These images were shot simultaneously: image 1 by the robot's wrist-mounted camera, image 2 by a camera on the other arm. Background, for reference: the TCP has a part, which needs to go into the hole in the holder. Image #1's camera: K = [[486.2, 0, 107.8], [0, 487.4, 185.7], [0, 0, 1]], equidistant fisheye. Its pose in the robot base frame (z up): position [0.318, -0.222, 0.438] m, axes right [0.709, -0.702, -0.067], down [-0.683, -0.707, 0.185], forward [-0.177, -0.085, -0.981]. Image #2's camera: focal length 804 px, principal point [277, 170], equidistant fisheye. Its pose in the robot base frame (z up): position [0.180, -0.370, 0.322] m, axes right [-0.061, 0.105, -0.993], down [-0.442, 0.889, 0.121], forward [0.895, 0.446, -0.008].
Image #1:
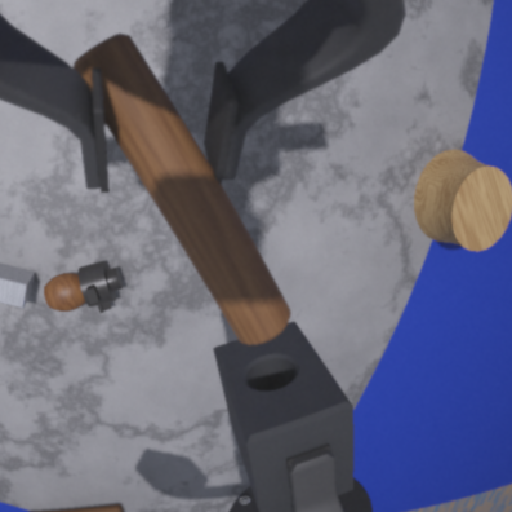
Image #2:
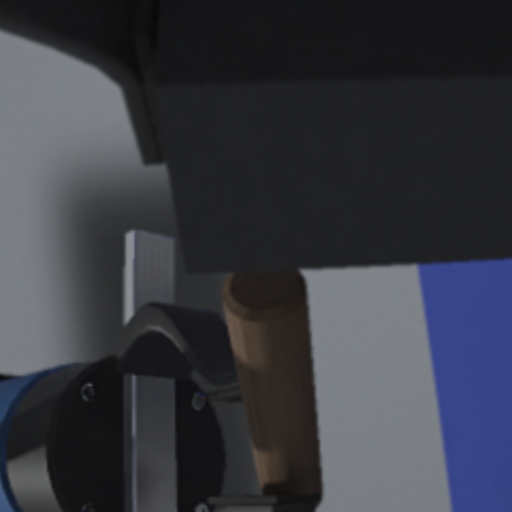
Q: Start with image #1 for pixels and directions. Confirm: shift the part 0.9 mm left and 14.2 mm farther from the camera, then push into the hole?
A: Not yet. Tilt the part's tail end 16° right, pivoting on its tip. Then make that move, and guide it straight in.
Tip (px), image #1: [266, 327]
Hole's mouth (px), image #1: [270, 371]
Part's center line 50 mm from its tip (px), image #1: [171, 165]
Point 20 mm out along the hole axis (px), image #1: [261, 320]
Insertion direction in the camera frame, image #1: [0.29, 0.93, 0.23]
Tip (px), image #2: [263, 284]
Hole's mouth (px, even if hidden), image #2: [352, 190]
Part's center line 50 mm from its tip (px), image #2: [284, 431]
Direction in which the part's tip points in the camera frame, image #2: [-0.08, -0.77, -0.63]
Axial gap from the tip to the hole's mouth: 26.7 mm
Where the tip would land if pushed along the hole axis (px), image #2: [262, 203]
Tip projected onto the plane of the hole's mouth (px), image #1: [278, 400]
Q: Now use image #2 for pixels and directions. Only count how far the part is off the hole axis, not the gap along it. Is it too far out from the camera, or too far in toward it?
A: Too far in toward the camera, 3.7 mm.
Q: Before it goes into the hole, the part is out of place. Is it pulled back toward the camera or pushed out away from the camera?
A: Pulled back
